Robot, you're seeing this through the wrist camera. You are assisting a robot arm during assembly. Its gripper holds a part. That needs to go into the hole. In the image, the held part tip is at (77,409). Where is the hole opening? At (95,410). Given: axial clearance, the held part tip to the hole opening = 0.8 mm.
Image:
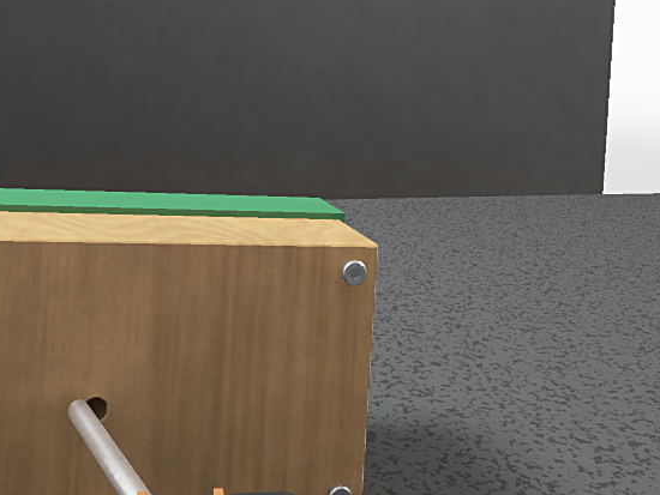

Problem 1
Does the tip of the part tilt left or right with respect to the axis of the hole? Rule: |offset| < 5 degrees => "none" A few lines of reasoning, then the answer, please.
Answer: Tip at (77,409)
20 mm back along its center line: (113,463)
If it were straight, that would be at (77,466)
The difference has a component of 36.6 px right
At about 6.06 px/mm, that's 36.6 / 6.06 = 6.0 mm
Its back end leans asin(6.0 / 20) = 17° that way, so its tip points left
Final answer: Left

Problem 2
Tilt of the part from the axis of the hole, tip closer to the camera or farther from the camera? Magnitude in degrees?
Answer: 2 degrees closer

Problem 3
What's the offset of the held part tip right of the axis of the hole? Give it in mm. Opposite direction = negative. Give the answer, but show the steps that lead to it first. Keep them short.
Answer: Tip at (77,409), hole at (95,410)
Gap along the axis ≈ 0.8 mm
Pushed straight in, it lands at (77,407)
Its miss has a component of 17.5 px left
Scale that way ≈ 5.24 px/mm
Offset = 17.5 / 5.24 = 3.3 mm
Final answer: -3.3
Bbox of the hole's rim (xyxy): [83, 398, 107, 422]
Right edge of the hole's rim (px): (107,409)
